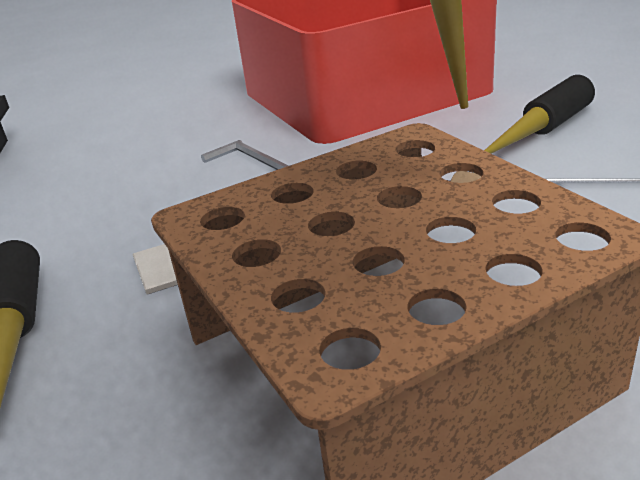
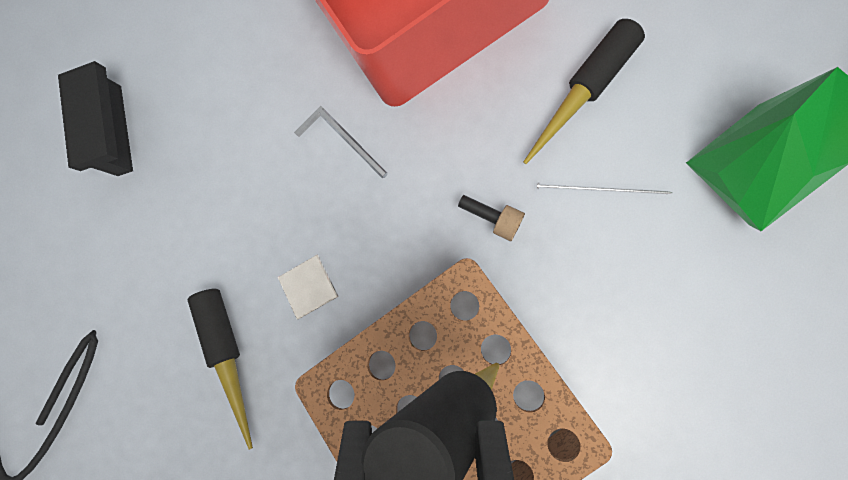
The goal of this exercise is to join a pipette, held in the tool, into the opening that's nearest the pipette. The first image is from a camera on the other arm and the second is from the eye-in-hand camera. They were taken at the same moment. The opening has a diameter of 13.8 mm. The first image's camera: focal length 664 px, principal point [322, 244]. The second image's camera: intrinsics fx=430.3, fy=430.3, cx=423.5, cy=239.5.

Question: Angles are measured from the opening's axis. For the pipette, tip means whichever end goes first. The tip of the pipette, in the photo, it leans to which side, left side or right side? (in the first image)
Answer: right
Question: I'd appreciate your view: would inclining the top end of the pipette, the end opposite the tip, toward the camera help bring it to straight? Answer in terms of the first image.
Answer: No
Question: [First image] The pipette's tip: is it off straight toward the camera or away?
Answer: Away, by 4°.
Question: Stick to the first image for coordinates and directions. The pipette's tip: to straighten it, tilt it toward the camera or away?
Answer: Toward, by 4°.
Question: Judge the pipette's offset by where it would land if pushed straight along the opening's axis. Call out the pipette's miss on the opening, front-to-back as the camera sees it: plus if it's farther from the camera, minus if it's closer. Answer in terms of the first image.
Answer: -3.5 mm
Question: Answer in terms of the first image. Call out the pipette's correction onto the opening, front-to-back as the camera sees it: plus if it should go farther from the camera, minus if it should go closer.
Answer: +3.5 mm
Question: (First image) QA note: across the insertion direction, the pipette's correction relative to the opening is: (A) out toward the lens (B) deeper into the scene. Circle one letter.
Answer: B
